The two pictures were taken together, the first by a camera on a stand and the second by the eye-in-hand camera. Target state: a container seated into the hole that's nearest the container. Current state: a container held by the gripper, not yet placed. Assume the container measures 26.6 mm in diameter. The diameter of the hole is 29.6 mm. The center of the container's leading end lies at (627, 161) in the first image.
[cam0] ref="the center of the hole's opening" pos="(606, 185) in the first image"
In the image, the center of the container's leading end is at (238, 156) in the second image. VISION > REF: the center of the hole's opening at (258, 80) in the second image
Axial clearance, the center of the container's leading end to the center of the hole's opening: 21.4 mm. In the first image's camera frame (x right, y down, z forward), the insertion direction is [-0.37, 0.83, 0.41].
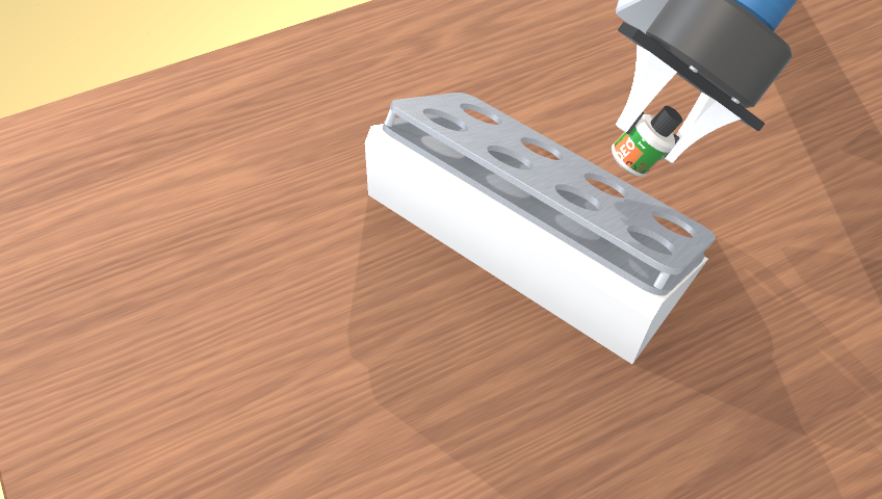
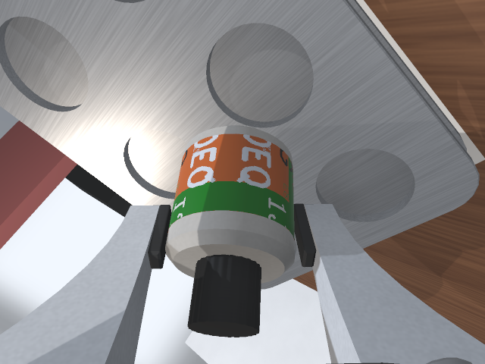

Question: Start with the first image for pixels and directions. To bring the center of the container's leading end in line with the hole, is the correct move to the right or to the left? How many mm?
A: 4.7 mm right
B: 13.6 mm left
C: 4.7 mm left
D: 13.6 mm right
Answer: C
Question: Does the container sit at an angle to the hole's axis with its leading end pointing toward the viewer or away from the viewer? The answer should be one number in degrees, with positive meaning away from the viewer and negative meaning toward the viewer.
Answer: 11
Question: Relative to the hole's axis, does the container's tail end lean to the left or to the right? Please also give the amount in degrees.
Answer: Right, 15°
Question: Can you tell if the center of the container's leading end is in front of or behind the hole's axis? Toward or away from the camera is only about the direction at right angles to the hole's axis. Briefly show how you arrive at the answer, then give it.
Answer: The first image: leading end at (627, 161), hole at (606, 185)
The second image: leading end at (238, 156), hole at (258, 80)
Let g be the gap along the axis, d the offset away from the first image's camera, and s the offset to the right in the first image
s ≈ 4.7 mm
In the first image it looks 17.8 mm out along the axis: 0.96 g + 0.28 d = 17.8
In the second image it looks 18.6 mm out along the axis: 0.42 g - 0.89 d + 0.16 s = 18.6
Solving: g = 21.4 mm, d = -9.9 mm
Answer: In front
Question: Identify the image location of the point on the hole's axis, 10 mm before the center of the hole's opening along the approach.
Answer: (613, 171)
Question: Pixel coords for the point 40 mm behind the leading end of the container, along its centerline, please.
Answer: (673, 114)
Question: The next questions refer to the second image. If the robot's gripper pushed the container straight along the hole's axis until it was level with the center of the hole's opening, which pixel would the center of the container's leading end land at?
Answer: (254, 115)
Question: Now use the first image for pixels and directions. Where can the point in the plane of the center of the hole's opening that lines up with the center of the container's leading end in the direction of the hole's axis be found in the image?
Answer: (611, 192)
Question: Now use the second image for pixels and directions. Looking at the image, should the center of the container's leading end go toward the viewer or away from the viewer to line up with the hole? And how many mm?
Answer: Toward, 10.6 mm
